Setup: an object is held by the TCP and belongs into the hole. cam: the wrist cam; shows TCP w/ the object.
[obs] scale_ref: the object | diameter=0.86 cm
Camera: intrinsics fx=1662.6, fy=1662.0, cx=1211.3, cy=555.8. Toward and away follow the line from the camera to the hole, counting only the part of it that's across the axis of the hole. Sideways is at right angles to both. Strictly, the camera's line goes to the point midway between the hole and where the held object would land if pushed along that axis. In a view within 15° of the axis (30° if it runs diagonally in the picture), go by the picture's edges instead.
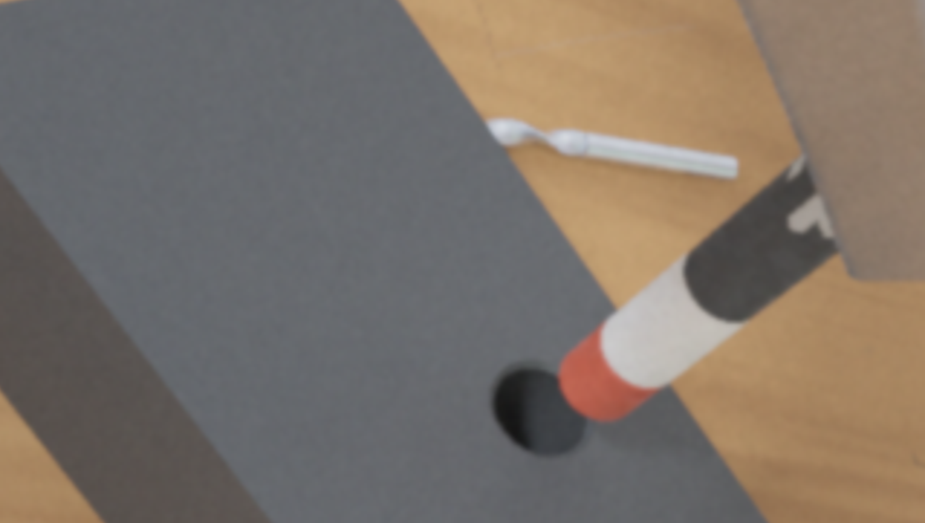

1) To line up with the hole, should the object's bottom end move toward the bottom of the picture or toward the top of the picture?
up

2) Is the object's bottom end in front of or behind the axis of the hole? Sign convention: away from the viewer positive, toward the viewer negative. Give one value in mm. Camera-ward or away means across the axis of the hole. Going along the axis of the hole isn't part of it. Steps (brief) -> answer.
Leading end at (595, 386), hole at (543, 409)
Gap along the axis ≈ 8.7 mm
Pushed straight in, it lands at (559, 416)
Its miss has a component of 5.9 px away from the viewer
Scale that way ≈ 7.54 px/mm
Offset = 5.9 / 7.54 = 0.8 mm
=> 0.8

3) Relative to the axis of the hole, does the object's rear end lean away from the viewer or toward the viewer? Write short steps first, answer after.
If it were straight, the object would be seen about 36° from end-on
It's seen about 33° from end-on
Its rear end leans 36 - 33 = 3° toward the viewer, so its leading end points away from the viewer
=> toward

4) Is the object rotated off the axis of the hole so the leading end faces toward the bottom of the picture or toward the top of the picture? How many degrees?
1° up

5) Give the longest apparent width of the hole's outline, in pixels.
101

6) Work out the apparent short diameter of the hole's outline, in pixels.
79

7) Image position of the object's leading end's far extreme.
(614, 369)

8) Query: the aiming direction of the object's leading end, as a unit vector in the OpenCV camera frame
[-0.69, 0.29, 0.67]

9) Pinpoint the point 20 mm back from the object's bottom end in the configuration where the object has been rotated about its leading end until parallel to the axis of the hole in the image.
(685, 308)

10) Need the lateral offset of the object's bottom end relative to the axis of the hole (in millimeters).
1.9
